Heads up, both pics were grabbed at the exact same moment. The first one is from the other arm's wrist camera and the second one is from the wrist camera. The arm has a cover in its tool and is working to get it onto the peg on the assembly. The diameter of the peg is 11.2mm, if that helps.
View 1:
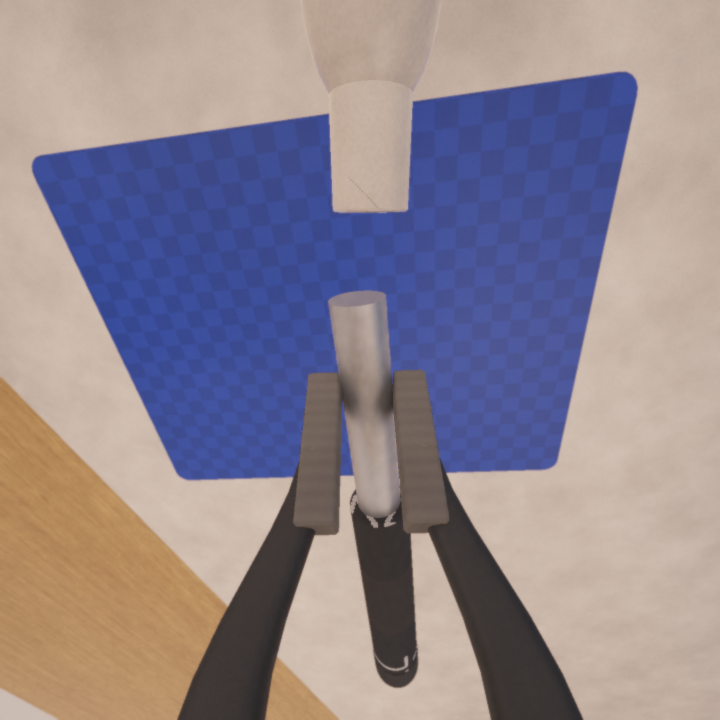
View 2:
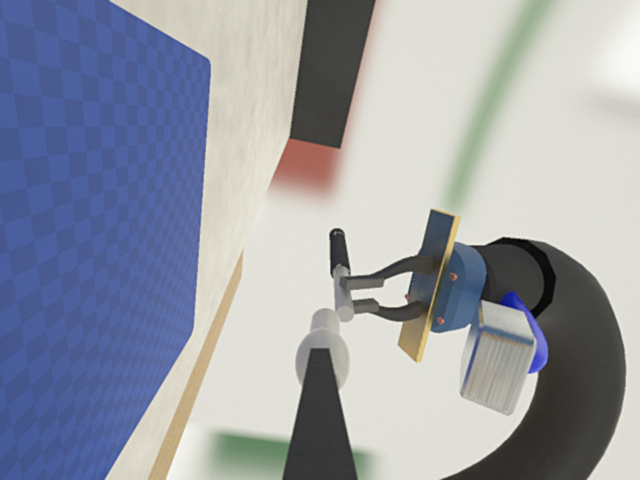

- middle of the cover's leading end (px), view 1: [370, 211]
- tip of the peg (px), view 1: [356, 298]
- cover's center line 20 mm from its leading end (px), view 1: [370, 90]
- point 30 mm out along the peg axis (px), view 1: [335, 106]
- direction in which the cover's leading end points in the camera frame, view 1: [0.01, 0.92, 0.38]
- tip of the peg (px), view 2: [344, 314]
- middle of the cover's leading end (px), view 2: [325, 321]
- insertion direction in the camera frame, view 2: [0.02, -0.35, 0.94]
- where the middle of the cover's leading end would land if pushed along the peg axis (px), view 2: [325, 305]
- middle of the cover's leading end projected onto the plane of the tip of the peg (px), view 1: [376, 282]
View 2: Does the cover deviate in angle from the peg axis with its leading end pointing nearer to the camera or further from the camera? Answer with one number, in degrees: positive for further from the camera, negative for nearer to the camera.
6
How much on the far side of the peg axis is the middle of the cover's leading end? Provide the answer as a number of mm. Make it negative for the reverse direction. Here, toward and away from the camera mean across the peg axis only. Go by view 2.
-6.3
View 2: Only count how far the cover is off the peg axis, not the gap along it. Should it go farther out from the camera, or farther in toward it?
Farther out from the camera, 6.3 mm.
